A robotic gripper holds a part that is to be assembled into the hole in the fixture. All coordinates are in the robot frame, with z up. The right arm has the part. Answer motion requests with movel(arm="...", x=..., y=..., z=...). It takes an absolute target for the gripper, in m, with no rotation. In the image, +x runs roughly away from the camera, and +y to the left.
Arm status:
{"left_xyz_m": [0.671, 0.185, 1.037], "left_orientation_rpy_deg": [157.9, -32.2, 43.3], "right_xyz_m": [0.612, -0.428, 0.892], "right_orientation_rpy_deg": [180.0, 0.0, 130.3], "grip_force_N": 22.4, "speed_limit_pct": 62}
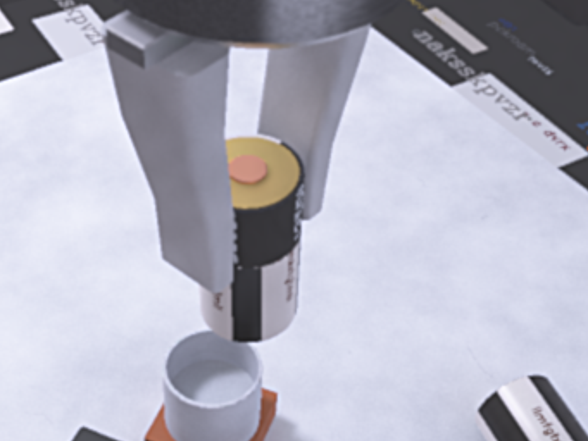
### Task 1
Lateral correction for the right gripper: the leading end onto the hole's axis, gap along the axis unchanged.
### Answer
movel(arm="right", x=0.614, y=-0.416, z=0.892)

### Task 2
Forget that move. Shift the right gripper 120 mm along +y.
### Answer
movel(arm="right", x=0.612, y=-0.308, z=0.892)
